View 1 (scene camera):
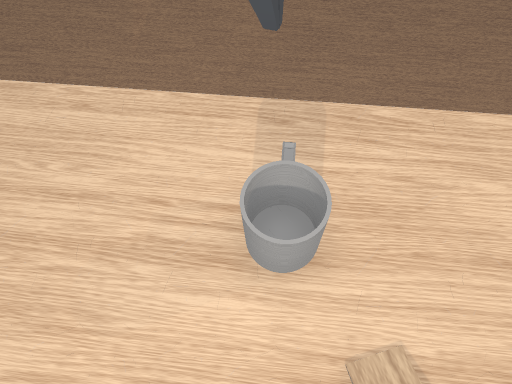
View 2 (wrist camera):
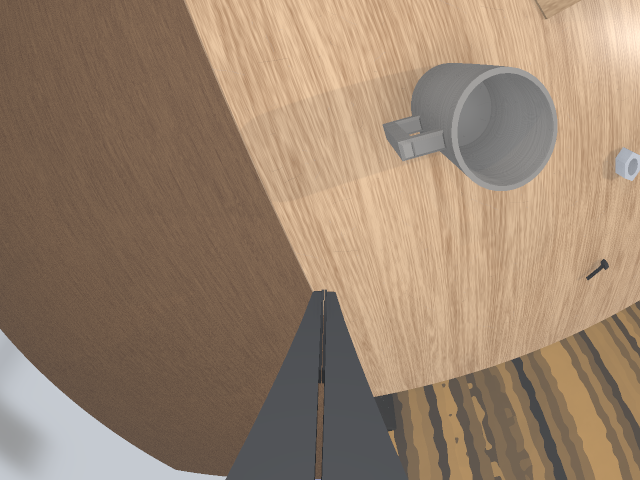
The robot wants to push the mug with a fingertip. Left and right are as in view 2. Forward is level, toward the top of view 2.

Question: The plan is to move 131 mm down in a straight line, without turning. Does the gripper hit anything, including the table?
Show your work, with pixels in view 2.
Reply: Path of the gripper's tip: [324, 298] to [327, 178]
Height above the table: 157 mm to 26 mm
Nothing is in the way.
Answer: No
